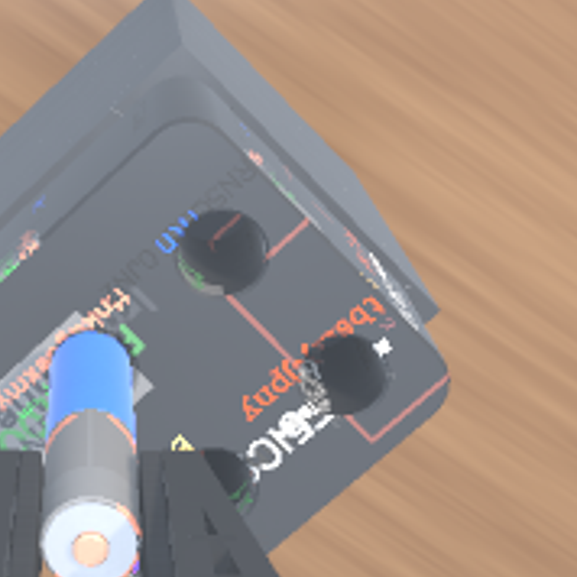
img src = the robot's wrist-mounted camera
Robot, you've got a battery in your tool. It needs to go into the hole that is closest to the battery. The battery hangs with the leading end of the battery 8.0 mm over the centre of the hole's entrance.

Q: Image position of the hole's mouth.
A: [92, 371]
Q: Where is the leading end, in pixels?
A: [90, 368]
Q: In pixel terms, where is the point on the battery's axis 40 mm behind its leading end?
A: [90, 525]
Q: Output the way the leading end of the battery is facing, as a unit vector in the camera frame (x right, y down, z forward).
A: [0.00, -0.26, 0.97]
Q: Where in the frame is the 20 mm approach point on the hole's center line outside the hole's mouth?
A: [88, 433]
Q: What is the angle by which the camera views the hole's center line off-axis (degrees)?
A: 22°
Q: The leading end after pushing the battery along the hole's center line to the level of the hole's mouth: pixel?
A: [92, 345]
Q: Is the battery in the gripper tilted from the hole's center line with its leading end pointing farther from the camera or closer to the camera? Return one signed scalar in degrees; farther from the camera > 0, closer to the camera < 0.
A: -2
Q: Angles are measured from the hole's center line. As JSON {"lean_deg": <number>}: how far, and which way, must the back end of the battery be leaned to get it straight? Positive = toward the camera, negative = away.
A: {"lean_deg": 2}
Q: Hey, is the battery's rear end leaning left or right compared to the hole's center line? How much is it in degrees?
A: right, 2°
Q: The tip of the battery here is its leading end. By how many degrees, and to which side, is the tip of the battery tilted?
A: 2° to the left
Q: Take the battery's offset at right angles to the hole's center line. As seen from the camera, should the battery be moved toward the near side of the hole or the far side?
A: far
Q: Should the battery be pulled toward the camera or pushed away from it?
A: pushed
